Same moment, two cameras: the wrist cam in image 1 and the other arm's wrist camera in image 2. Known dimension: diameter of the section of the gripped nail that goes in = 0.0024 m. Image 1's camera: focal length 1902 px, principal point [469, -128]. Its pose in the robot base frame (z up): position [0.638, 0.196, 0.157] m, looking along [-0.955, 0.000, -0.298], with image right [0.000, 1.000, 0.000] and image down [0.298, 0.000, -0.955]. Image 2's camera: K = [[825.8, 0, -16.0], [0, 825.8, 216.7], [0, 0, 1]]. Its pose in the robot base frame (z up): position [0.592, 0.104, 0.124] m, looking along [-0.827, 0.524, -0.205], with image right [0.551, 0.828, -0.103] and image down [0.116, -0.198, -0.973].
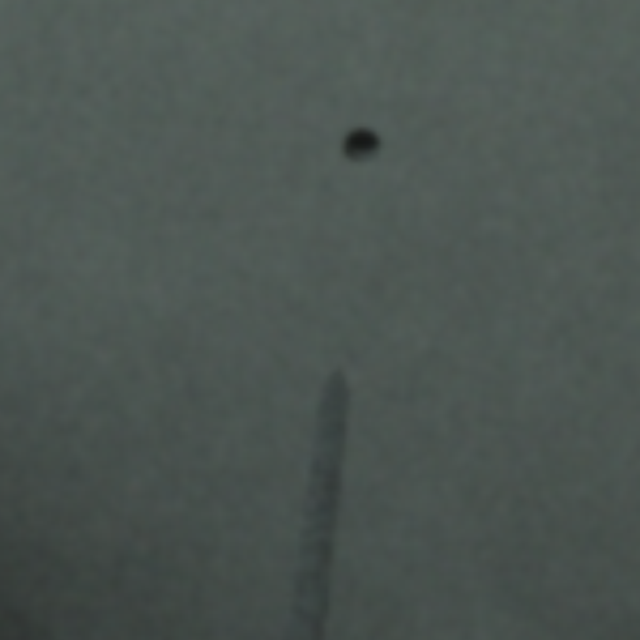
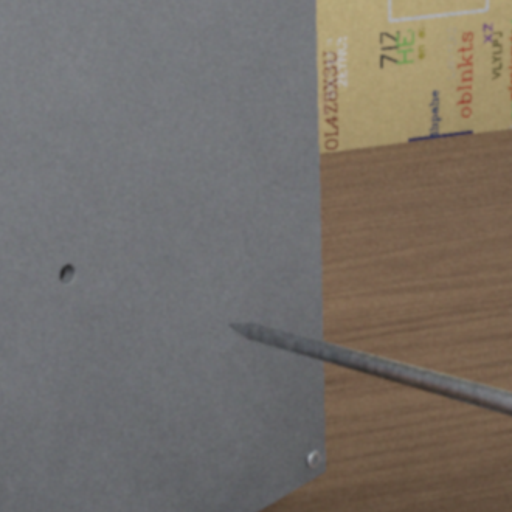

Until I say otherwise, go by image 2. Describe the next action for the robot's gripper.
Move the gripped nail 0.8 mm toward the top of the picture. Then push it straight in.
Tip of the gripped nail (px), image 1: [337, 369]
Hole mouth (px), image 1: [362, 148]
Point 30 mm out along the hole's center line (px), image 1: [340, 328]
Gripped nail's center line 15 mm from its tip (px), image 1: [321, 499]
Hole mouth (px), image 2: [68, 274]
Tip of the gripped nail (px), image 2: [229, 324]
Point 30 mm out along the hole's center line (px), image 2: [205, 312]
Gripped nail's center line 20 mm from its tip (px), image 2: [368, 364]
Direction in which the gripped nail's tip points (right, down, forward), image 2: [-0.55, -0.12, 0.83]
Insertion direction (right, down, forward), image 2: [-0.55, -0.12, 0.83]
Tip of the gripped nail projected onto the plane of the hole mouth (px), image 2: [68, 279]
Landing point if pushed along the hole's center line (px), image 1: [362, 157]
